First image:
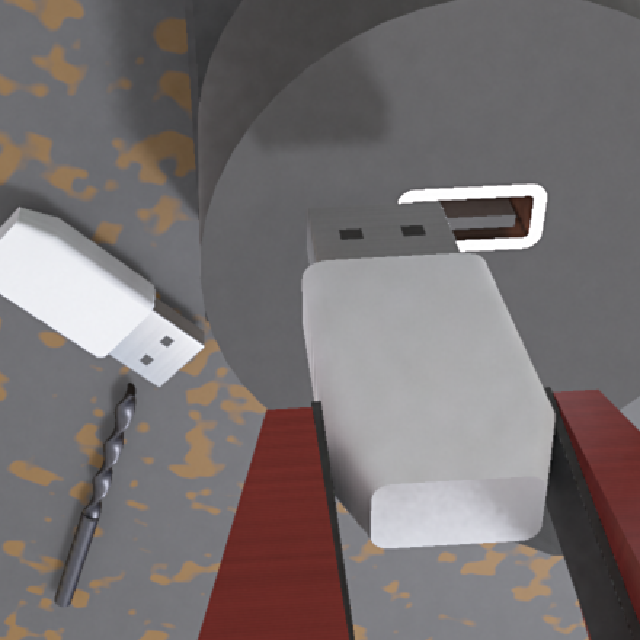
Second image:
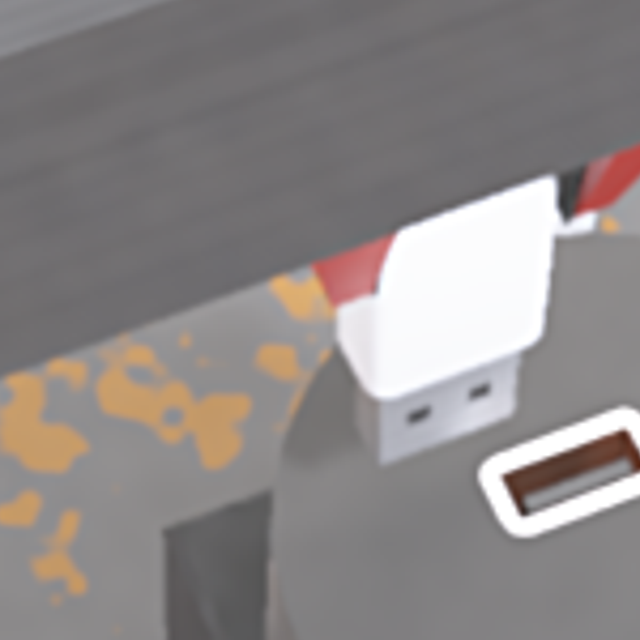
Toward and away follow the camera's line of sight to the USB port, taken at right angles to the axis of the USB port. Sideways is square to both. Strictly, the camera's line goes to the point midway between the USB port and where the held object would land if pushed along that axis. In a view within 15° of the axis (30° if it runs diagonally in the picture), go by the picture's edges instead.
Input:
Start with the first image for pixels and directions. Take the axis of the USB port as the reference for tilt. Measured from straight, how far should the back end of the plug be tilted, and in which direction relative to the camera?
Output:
4°, away from the camera
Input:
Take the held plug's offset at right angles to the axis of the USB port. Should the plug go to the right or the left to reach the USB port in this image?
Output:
The right
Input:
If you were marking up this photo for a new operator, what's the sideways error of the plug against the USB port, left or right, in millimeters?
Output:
Left, 8.8 mm
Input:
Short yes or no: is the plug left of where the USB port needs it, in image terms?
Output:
Yes
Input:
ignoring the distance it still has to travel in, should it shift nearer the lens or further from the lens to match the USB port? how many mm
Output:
further from the lens, 8.5 mm
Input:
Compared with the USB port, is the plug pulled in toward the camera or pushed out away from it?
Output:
Pulled in
